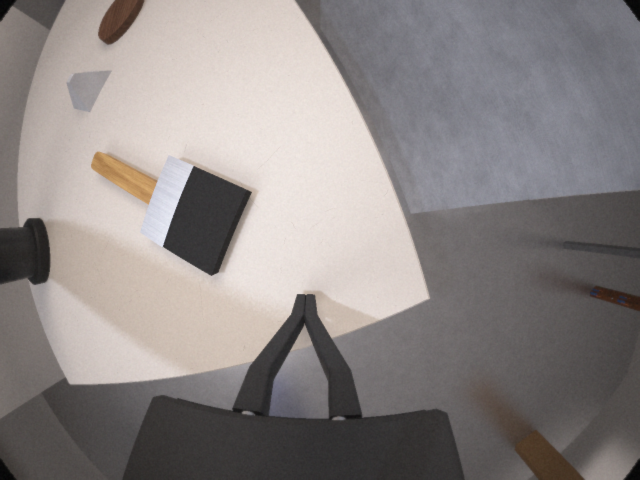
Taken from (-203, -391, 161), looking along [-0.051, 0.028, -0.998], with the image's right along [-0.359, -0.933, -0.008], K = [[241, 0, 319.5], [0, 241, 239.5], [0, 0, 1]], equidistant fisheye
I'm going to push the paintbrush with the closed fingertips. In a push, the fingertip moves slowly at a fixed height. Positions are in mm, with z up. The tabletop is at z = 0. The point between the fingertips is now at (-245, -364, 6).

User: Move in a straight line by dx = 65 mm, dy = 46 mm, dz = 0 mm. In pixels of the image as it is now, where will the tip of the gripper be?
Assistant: (210, 234)

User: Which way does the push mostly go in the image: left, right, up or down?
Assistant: left

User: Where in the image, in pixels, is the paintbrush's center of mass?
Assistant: (163, 198)

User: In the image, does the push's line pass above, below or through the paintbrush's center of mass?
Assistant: Through it

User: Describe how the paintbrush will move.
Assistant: It slides along with almost no turn.
